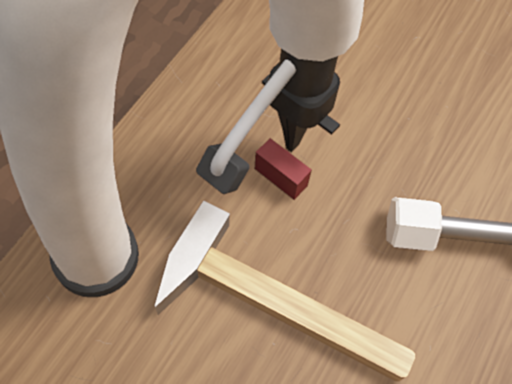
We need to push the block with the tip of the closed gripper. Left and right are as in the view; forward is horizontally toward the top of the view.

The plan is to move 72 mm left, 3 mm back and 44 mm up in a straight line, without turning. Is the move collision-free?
No
